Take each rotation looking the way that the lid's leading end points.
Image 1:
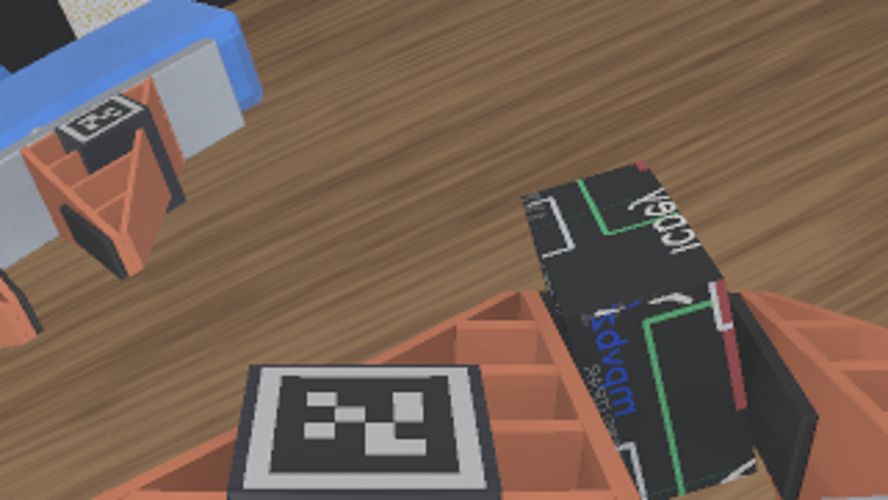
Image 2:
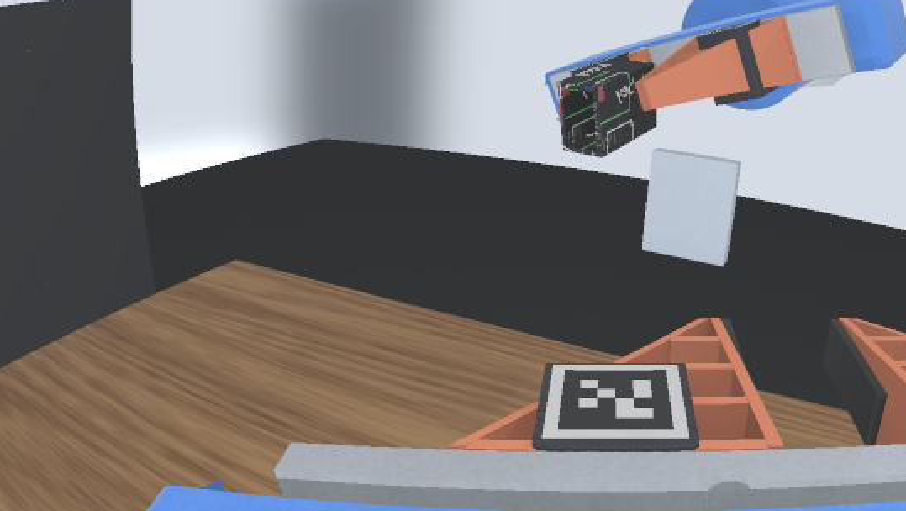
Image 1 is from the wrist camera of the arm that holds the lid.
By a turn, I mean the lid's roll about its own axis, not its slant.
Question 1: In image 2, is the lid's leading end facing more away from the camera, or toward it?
toward
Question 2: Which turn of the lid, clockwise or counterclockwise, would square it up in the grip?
clockwise
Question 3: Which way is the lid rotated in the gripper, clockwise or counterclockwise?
counterclockwise
